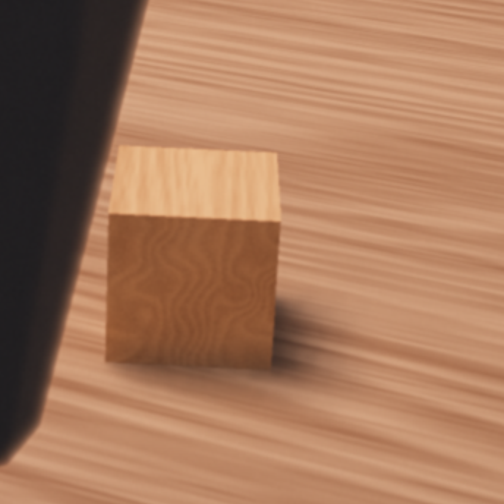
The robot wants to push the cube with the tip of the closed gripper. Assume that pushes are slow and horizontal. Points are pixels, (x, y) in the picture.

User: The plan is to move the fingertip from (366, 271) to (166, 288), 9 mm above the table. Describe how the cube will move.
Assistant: It slides, and turns counterclockwise by about 45° (seen from above).
